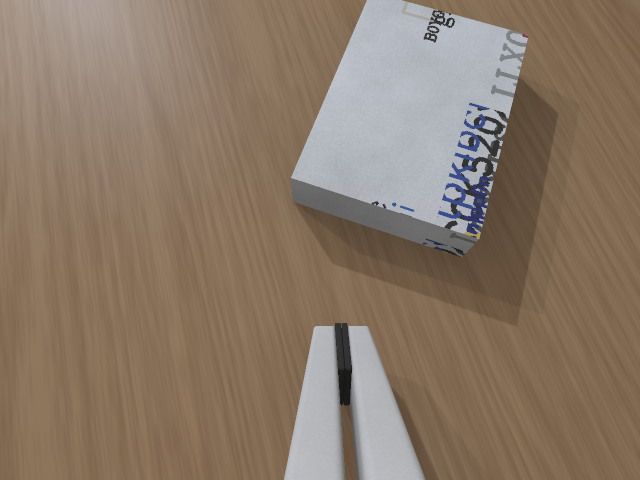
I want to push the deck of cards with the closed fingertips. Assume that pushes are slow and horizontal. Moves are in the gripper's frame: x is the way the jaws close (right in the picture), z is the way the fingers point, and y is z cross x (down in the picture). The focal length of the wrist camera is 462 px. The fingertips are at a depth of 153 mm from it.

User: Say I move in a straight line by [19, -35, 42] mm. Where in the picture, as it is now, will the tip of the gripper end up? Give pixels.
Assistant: [387, 192]

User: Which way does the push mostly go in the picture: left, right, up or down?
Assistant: up

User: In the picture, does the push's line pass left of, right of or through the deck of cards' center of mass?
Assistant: Through it

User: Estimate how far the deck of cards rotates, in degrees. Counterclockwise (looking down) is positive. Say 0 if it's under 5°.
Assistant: 0

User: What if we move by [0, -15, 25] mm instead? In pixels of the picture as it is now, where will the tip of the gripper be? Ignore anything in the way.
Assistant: [338, 262]

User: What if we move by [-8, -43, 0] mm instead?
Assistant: [318, 225]

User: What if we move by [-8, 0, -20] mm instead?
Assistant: [316, 387]
